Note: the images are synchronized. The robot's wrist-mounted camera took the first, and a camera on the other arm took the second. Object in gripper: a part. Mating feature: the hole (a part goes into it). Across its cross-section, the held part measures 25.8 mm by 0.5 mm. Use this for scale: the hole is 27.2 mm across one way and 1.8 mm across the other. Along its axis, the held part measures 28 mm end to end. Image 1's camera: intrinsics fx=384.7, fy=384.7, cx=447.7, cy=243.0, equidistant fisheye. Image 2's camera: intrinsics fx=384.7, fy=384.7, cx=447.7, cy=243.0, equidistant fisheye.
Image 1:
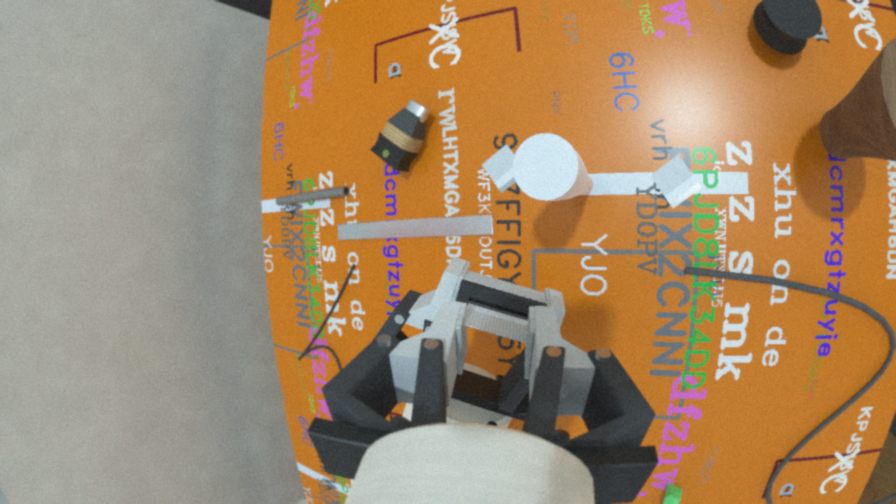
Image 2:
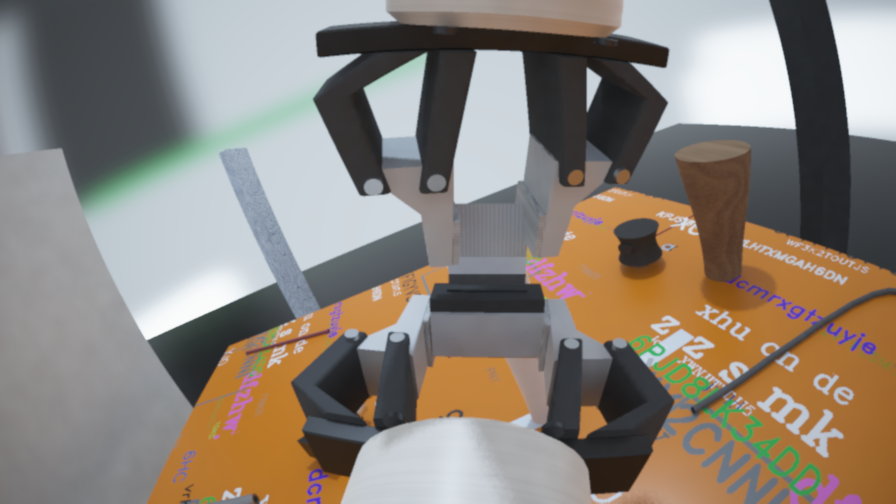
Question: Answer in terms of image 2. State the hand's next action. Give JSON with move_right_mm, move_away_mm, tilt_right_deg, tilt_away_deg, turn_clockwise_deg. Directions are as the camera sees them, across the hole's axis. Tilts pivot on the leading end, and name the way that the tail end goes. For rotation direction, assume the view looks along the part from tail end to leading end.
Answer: {"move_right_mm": 0.1, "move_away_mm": 0.1, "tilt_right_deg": 0, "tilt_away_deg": 0, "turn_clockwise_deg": 0}

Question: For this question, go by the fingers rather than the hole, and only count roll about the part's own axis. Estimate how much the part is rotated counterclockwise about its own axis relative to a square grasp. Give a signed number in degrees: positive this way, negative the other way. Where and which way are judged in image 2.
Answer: -14
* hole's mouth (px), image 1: [500, 308]
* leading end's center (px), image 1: [499, 310]
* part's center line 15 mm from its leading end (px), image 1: [497, 321]
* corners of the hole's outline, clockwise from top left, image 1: [469, 297], [531, 315], [530, 319], [468, 301]
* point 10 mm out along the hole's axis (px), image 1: [498, 315]
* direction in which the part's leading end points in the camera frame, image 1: [0.18, -0.13, 0.98]
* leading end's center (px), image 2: [487, 284]
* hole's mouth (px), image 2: [487, 290]
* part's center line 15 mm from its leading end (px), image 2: [487, 242]
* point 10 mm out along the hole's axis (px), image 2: [487, 263]
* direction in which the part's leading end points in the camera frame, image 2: [0.03, 0.95, 0.31]
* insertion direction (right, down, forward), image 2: [0.03, 0.95, 0.32]
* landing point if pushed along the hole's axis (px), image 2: [487, 290]
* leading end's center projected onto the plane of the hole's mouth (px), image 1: [499, 308]

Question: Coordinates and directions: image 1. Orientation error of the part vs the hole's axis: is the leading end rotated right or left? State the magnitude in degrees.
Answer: 0 degrees
